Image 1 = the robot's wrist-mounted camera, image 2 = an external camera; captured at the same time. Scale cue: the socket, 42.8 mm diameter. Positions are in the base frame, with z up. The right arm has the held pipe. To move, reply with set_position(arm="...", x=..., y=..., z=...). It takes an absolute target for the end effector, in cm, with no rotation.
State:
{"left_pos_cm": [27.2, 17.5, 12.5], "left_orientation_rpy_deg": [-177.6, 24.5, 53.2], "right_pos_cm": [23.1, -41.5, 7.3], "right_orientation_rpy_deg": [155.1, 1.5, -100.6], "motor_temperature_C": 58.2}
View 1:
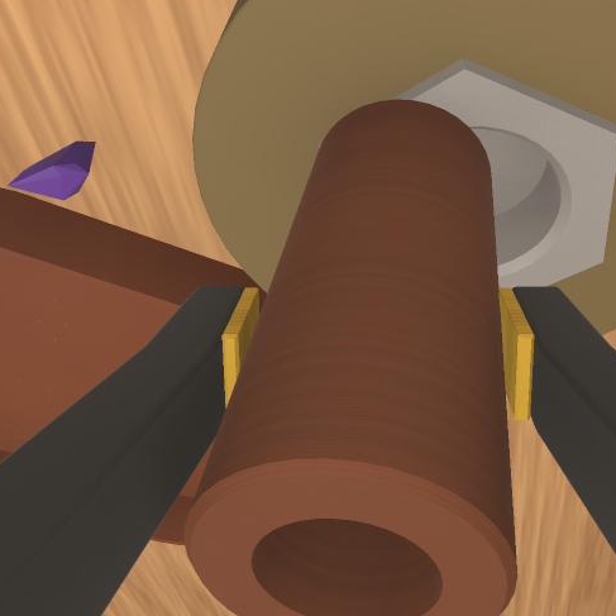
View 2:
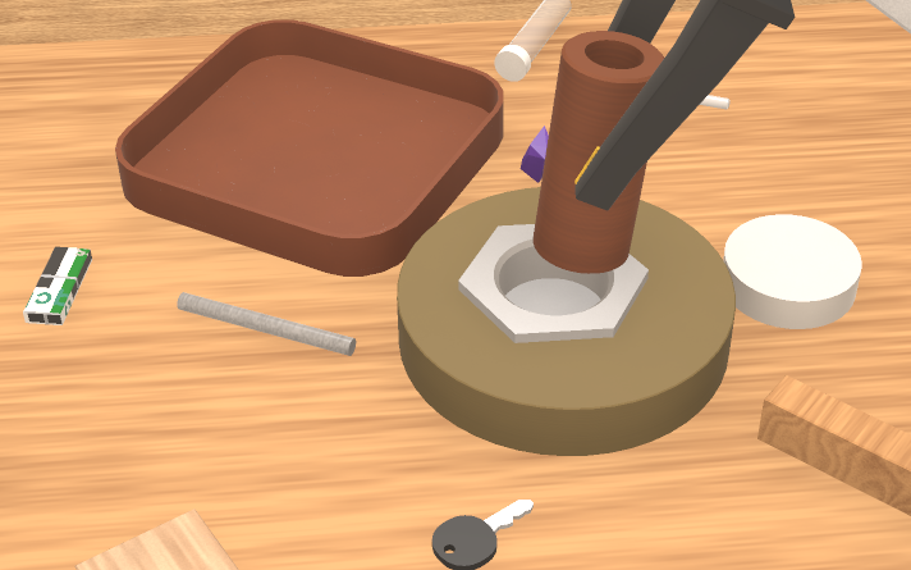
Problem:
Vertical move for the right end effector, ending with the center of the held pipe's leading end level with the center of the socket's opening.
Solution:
set_position(arm="right", x=23.1, y=-41.5, z=7.0)
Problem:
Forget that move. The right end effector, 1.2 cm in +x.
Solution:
set_position(arm="right", x=24.3, y=-41.5, z=7.3)
